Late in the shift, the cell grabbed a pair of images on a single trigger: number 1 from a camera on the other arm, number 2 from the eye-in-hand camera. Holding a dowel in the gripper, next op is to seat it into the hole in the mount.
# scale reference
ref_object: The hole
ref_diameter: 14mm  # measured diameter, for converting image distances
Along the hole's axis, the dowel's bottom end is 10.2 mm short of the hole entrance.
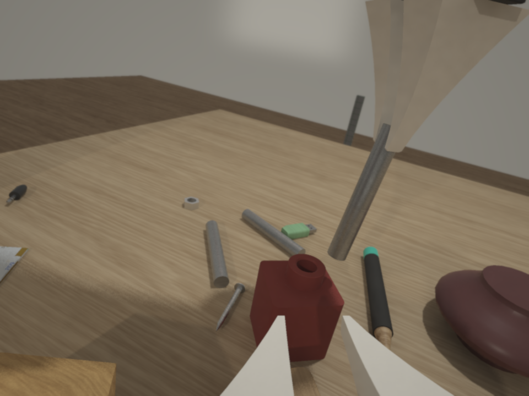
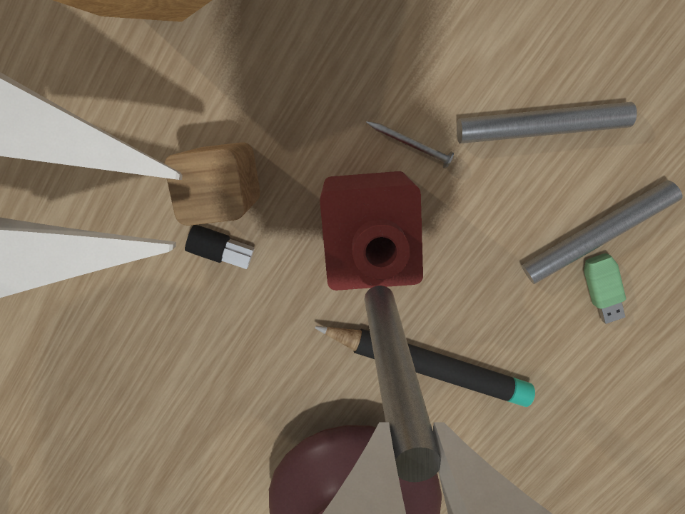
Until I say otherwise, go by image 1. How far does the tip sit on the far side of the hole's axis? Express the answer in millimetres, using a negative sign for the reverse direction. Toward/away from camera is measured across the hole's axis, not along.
6.5
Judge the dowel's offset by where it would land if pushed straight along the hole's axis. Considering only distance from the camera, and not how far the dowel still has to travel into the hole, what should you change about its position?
Move it closer to the camera
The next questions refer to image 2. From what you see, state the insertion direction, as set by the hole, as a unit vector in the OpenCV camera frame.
[0.00, -0.29, 0.96]
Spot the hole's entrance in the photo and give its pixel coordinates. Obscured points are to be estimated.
x=381, y=252
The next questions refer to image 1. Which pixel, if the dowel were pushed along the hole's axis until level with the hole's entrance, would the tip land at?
x=332, y=267
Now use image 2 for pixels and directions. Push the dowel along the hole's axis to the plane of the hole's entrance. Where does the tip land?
x=377, y=290
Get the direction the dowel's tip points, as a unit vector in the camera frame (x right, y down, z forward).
[-0.05, -0.43, 0.90]
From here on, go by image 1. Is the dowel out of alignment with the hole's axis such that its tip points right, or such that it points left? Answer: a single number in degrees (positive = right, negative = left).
-6
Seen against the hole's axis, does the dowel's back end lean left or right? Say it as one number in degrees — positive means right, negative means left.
6
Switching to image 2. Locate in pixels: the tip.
x=379, y=298
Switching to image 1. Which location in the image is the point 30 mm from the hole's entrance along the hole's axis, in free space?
x=317, y=226
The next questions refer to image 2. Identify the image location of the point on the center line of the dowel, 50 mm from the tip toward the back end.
x=396, y=373
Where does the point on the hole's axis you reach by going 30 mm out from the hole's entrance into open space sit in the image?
x=387, y=275
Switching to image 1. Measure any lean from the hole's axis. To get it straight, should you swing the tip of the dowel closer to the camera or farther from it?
farther
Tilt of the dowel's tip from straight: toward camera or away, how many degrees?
Toward, 6°
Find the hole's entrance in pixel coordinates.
x=307, y=264
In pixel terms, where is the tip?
x=336, y=255
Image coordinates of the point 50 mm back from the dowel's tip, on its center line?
x=367, y=187
